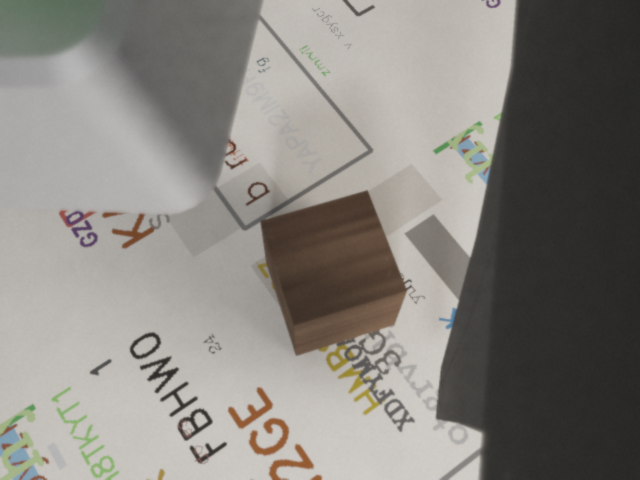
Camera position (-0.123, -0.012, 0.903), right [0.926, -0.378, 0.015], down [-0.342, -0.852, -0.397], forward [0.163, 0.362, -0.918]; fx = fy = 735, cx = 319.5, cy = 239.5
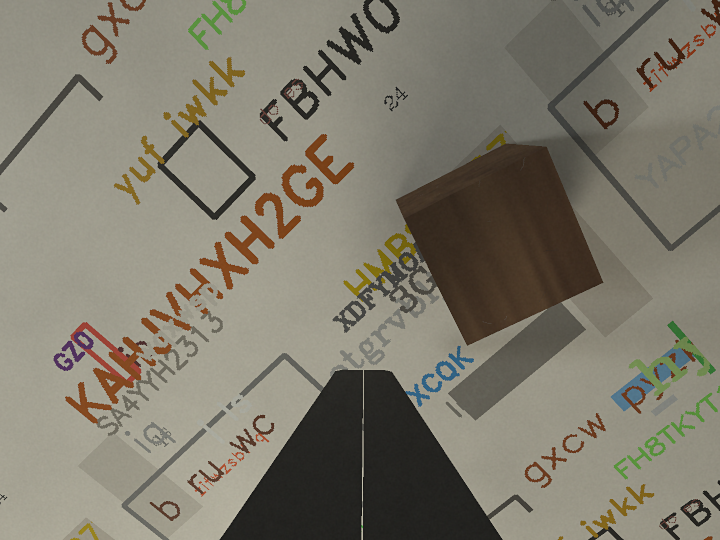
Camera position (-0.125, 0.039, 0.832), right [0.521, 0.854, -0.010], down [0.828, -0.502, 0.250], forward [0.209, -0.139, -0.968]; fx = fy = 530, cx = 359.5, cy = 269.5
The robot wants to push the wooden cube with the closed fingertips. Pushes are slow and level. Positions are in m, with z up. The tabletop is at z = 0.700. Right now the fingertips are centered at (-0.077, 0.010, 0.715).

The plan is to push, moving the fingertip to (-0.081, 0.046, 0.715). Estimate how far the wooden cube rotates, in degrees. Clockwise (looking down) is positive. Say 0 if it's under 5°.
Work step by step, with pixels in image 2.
The push goes from (363, 376) to (489, 287).
In image 2, it goes mostly right.
The center of mass is at (488, 236).
The push's line passes below the center of mass.
Pushing right, below the center of mass, turns it counterclockwise.
Answer: -31

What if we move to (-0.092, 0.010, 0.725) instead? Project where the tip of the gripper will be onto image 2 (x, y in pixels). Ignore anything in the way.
(325, 340)
